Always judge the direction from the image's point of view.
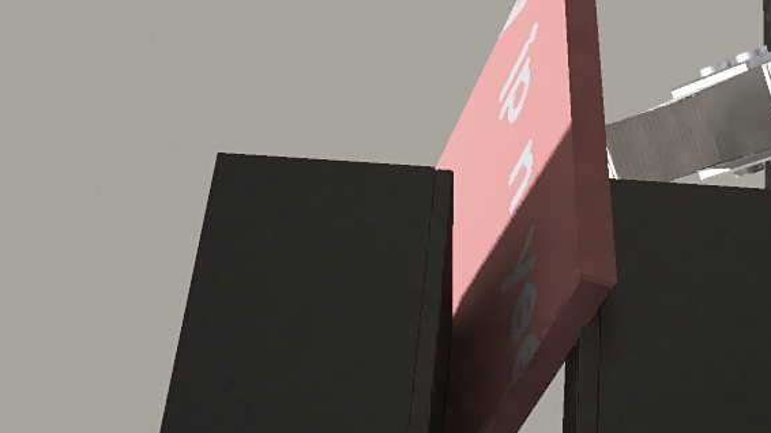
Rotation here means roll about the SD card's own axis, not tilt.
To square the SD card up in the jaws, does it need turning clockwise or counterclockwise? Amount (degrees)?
Counterclockwise, 19°
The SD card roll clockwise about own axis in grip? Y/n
Yes
